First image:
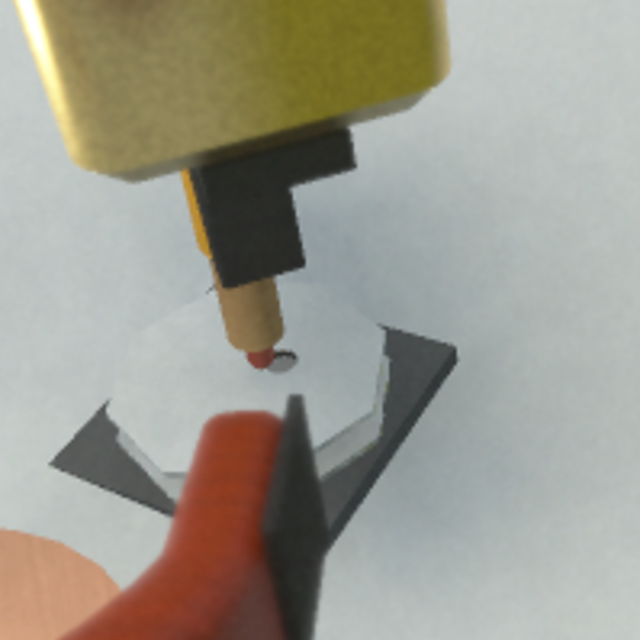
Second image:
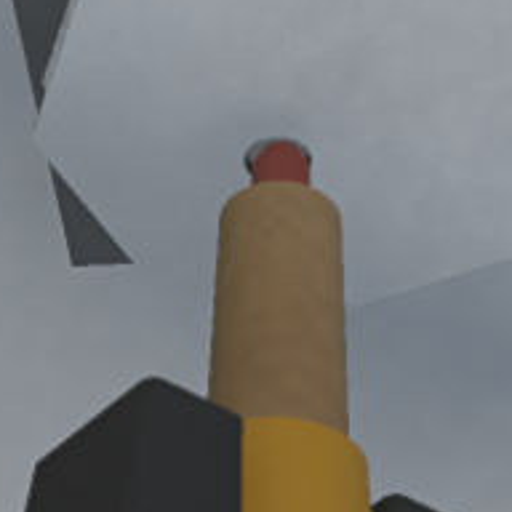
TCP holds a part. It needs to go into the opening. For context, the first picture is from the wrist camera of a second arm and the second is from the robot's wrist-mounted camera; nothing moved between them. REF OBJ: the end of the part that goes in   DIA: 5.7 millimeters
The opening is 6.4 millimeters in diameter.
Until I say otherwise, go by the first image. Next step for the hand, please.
Tilt the part's back end 2° left, pivoting on its tip. Shift the part 3.7 mm right and 3.2 mm to the far side. Then slide it straight in.
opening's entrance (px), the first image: (280, 361)
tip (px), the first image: (262, 362)
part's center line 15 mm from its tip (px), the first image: (250, 306)
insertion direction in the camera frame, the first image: [0.08, 0.70, 0.71]
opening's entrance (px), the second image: (277, 161)
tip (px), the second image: (281, 155)
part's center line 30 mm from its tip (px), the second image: (276, 449)
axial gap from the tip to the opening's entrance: 3.9 mm
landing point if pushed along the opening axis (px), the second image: (280, 126)
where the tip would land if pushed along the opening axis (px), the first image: (265, 376)

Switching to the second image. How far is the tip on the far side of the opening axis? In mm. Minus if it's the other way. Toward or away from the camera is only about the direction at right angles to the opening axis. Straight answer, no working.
-4.9

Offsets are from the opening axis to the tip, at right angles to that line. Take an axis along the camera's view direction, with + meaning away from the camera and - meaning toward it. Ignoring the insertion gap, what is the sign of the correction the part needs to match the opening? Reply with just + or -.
+
